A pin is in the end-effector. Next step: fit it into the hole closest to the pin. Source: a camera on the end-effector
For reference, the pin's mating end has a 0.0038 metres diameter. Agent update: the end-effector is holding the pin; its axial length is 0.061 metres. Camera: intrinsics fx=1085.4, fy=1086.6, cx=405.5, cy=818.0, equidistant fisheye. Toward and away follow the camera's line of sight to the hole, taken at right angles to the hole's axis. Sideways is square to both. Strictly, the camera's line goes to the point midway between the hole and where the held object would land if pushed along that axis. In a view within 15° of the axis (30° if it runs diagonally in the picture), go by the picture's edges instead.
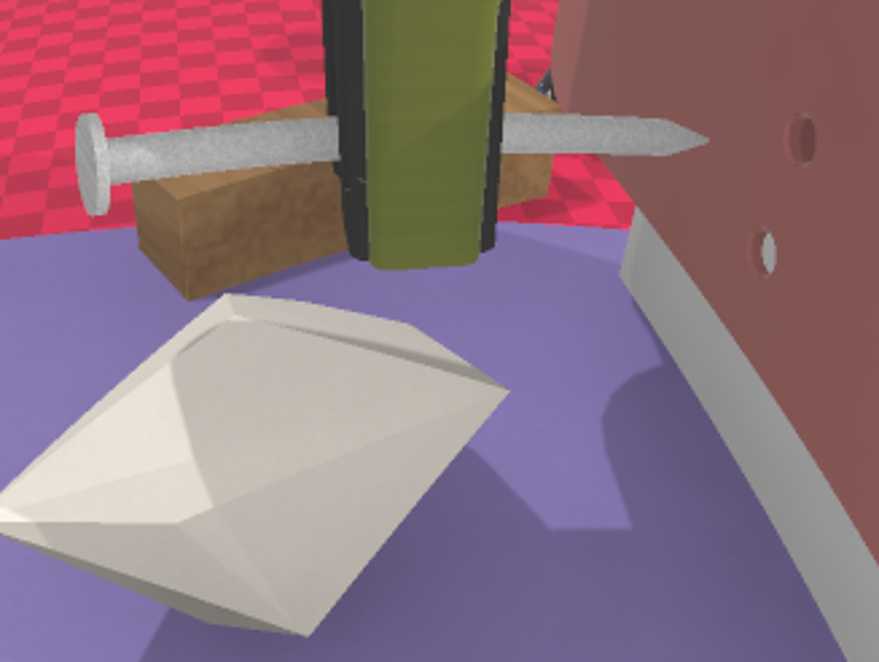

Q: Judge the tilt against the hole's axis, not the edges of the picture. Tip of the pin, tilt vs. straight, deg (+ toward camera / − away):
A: -12°

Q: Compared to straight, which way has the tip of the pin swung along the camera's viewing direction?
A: Away from the camera

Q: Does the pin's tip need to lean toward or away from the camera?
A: It needs to lean toward the camera.

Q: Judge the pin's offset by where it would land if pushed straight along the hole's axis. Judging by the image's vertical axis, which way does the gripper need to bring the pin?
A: Up

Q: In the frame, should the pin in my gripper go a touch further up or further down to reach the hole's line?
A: up

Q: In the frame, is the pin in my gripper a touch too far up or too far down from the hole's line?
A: down
